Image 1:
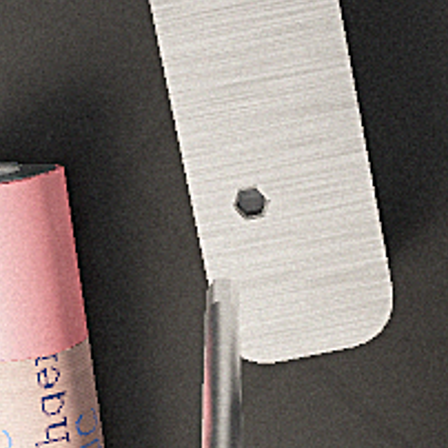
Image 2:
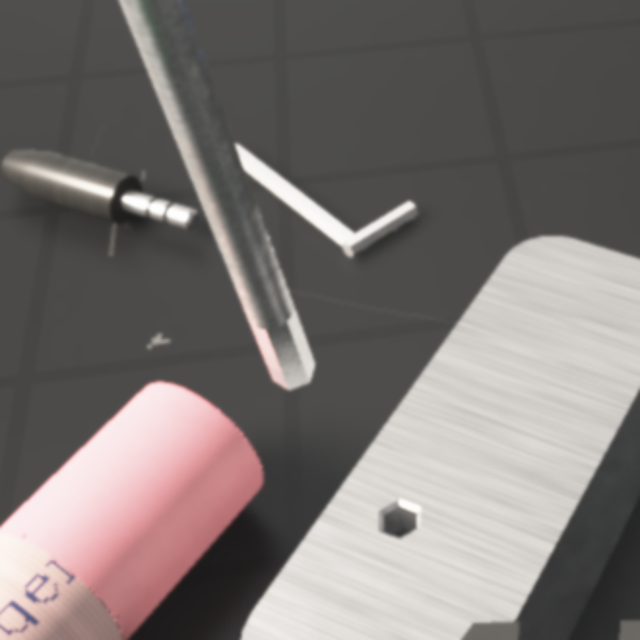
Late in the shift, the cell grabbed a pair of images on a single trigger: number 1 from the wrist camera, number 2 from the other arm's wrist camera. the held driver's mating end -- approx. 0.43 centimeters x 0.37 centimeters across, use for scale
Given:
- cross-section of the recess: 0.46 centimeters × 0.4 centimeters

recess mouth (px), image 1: (251, 203)
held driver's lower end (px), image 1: (222, 291)
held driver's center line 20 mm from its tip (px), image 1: (222, 344)
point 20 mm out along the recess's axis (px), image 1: (254, 225)
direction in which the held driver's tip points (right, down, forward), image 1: [-0.02, -0.30, 0.95]
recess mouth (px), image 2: (399, 519)
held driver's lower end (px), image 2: (294, 373)
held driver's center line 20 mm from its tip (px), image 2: (244, 241)
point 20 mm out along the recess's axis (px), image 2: (383, 409)
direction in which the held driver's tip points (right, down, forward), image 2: [0.05, 0.68, 0.73]
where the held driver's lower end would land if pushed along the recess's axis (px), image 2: (330, 543)
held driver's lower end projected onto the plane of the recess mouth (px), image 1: (222, 249)
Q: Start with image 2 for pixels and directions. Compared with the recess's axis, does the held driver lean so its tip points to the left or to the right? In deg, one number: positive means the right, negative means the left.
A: 5
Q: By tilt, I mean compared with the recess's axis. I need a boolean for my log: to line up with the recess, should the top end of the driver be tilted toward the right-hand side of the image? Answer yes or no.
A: yes
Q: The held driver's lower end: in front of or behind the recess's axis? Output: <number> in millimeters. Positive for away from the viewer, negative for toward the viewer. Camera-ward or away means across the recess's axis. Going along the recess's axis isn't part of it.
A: -1.1
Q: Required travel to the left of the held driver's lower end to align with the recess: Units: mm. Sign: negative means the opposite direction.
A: -8.2
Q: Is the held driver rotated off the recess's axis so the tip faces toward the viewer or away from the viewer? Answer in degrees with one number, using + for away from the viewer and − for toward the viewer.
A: 4
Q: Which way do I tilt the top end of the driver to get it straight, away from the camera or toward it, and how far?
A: Away from the camera, 4 degrees
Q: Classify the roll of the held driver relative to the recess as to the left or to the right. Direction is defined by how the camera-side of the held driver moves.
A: left
